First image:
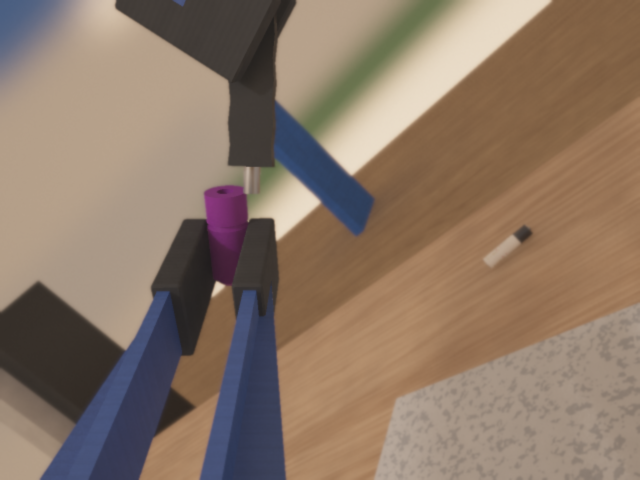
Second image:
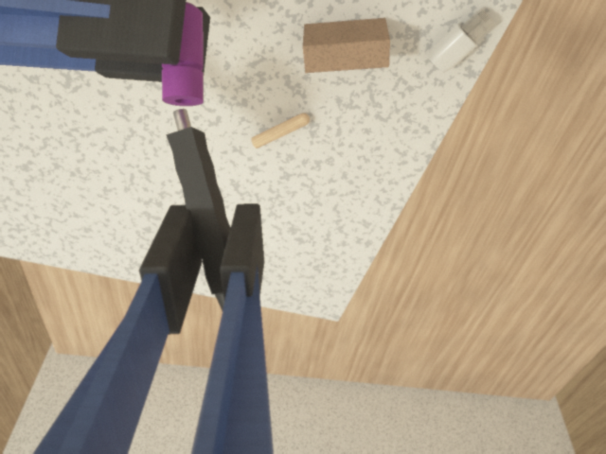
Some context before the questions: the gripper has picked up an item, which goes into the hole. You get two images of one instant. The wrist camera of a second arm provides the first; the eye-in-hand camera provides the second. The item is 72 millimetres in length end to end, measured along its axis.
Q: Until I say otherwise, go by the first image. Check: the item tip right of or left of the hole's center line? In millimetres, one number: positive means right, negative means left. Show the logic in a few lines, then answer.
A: Tip at [251, 193], hole at [225, 191]
Gap along the axis ≈ 0.6 mm
Pushed straight in, it lands at [251, 195]
Its miss has a component of 26.2 px right
Scale that way ≈ 4.22 px/mm
Offset = 26.2 / 4.22 = 6.2 mm
Answer: 6.2

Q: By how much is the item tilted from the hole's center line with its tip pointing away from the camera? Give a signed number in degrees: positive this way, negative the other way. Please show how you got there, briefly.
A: If it were straight, the item would be seen about 72° from end-on
It's seen about 86° from end-on
Its rear end leans 86 - 72 = 14° away from the camera, so its tip points toward the camera
Answer: -14

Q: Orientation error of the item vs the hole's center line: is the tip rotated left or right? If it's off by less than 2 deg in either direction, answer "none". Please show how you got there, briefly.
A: Tip at [251, 193]
20 mm back along its center line: [252, 106]
If it were straight, that would be at [245, 107]
The difference has a component of 8.3 px right
At about 4.46 px/mm, that's 8.3 / 4.46 = 1.9 mm
Its rear end leans asin(1.9 / 20) = 5° that way, so its tip points left
Answer: left

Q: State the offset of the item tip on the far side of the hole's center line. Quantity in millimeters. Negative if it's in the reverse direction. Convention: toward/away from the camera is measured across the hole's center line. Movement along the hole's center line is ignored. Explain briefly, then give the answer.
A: The first image: tip at [251, 193], hole at [225, 191]
The second image: tip at [179, 111], hole at [183, 101]
Let g be the gap along the axis, d the offset away from the first image's camera, and s the offset to the right in the first image
s ≈ 6.2 mm
In the first image it looks -1.0 mm out along the axis: 0.95 g + 0.3 d - 0.01 s = -1.0
In the second image it looks -0.9 mm across the axis (right is positive): 0.84 d + 0.53 s = -0.9
Solving: g = 0.6 mm, d = -5.0 mm
Answer: -5.0
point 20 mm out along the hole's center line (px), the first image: [217, 107]
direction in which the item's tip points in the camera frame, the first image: [-0.03, 0.99, 0.15]
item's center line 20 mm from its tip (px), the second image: [199, 182]
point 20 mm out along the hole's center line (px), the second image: [183, 179]
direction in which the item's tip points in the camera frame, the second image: [-0.27, -0.96, 0.01]
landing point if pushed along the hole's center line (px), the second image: [179, 108]
